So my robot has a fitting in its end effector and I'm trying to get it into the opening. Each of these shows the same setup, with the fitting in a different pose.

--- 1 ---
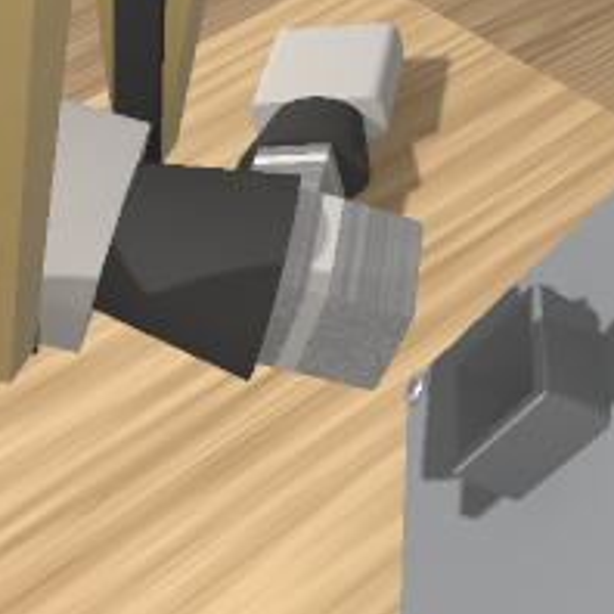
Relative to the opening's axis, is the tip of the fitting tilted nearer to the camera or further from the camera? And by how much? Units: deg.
12° nearer
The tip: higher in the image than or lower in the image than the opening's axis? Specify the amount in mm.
3.3 mm higher
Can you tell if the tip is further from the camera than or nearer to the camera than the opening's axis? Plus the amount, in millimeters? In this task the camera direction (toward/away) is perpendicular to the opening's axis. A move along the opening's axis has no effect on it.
2.4 mm nearer
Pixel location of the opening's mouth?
(493, 376)
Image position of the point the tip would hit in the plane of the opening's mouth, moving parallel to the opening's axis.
(509, 360)

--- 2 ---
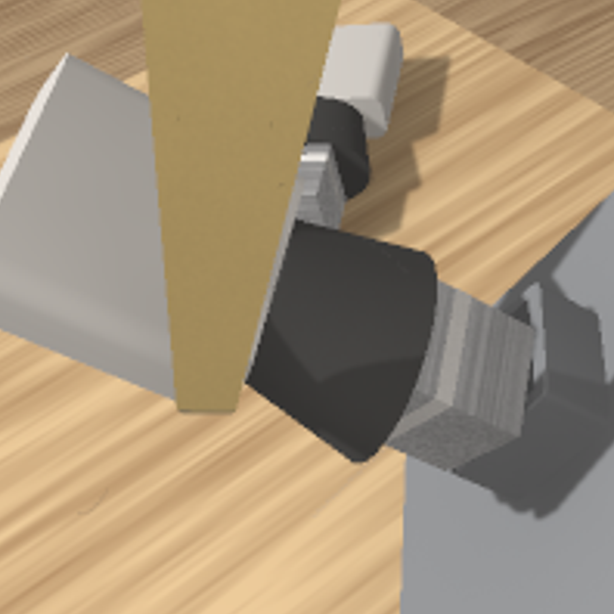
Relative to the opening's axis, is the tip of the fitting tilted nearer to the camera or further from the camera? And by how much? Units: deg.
0°
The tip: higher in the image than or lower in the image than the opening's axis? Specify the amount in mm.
3.7 mm lower
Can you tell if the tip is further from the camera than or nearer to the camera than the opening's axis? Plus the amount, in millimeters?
3.7 mm nearer
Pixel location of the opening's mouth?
(493, 376)
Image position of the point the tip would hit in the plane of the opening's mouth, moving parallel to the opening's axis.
(493, 401)

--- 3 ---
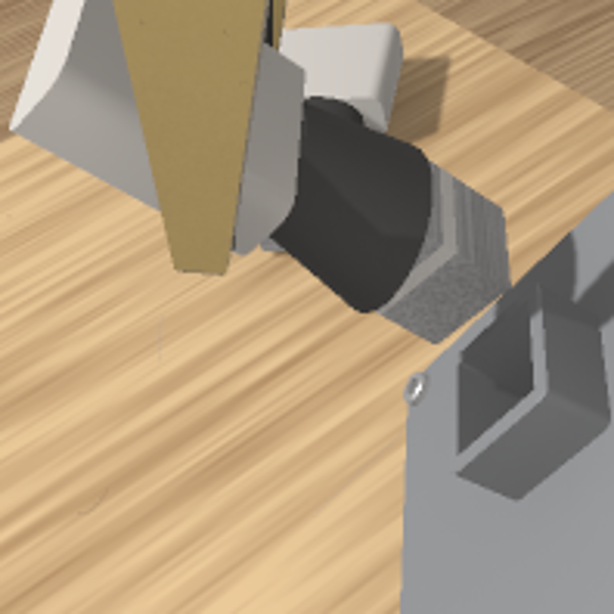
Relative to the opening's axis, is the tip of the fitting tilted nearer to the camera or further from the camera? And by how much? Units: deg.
6° further
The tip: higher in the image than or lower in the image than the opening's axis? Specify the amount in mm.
12.9 mm higher
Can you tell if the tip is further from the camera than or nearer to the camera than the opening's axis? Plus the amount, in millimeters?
18.9 mm further
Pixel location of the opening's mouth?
(493, 376)
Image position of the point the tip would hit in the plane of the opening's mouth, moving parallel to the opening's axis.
(483, 283)

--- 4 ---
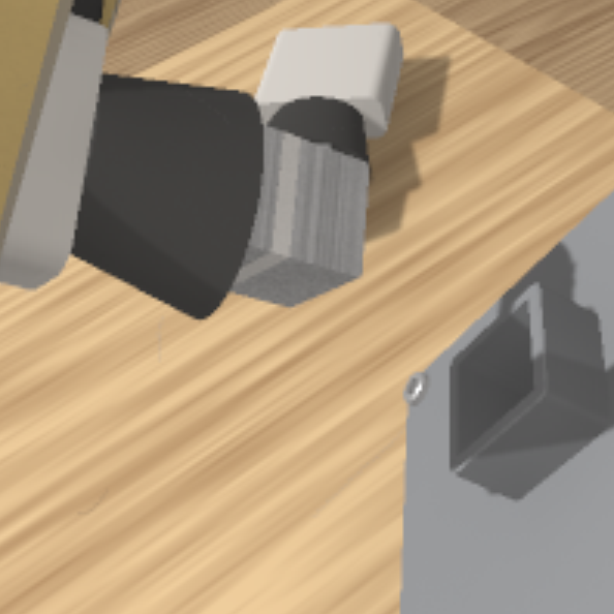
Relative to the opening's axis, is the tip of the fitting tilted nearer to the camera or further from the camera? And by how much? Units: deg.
11° further
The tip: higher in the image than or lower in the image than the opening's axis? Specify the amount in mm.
8.3 mm higher
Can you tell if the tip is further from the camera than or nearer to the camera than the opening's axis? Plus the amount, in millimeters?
8.9 mm further
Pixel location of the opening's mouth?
(493, 376)
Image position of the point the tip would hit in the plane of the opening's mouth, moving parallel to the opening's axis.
(494, 319)

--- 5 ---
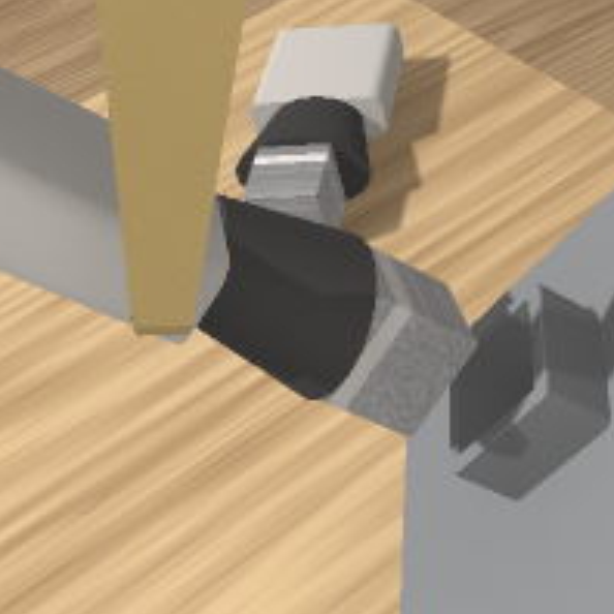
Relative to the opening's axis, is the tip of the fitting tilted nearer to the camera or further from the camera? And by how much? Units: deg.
2° further
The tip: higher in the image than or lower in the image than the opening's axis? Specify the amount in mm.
1.9 mm lower
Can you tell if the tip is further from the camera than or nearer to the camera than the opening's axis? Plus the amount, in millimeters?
4.4 mm further
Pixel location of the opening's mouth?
(493, 376)
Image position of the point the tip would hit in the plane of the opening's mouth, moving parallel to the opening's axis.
(477, 381)

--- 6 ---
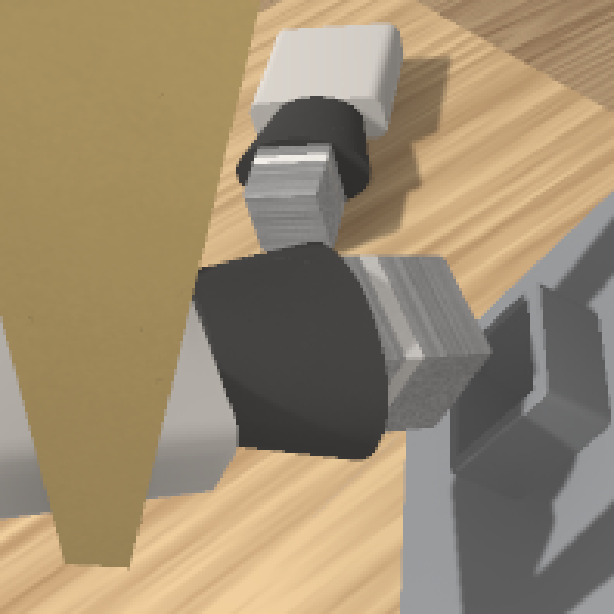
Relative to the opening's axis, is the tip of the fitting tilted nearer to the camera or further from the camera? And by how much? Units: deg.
14° further
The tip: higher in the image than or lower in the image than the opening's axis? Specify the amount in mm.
1.4 mm higher
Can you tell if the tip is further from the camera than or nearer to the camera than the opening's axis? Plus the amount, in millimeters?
1.2 mm nearer
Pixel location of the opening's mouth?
(493, 376)
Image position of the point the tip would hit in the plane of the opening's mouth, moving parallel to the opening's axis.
(500, 369)

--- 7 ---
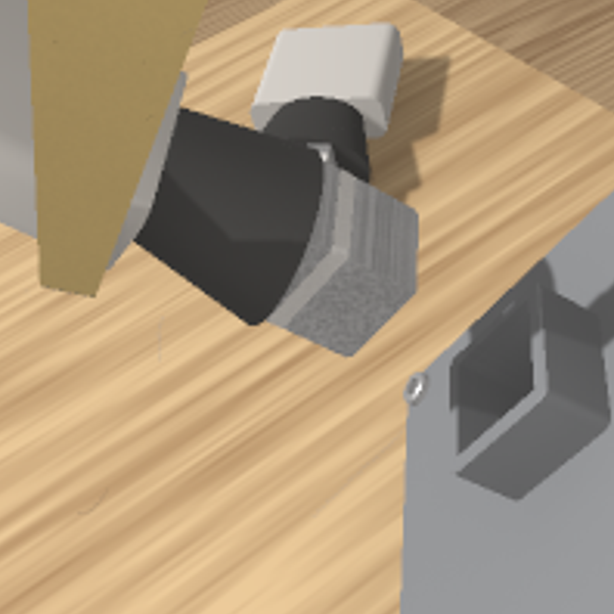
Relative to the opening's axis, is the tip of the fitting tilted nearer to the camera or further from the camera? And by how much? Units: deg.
0°
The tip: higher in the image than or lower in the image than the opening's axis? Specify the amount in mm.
5.5 mm higher
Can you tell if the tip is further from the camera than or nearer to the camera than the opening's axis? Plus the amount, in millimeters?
13.4 mm further
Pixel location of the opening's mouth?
(493, 376)
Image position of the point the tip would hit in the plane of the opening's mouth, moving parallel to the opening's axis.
(475, 329)

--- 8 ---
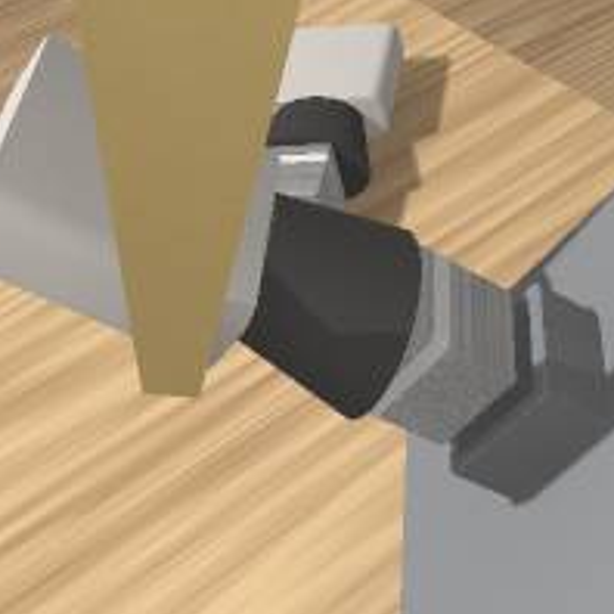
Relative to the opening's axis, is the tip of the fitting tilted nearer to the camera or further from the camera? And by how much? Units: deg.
0°
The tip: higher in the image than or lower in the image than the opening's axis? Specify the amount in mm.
0.0 mm
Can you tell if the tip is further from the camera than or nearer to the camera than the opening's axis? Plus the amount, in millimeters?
0.0 mm
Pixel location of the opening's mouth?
(493, 376)
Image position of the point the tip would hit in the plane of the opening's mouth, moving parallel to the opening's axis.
(493, 376)
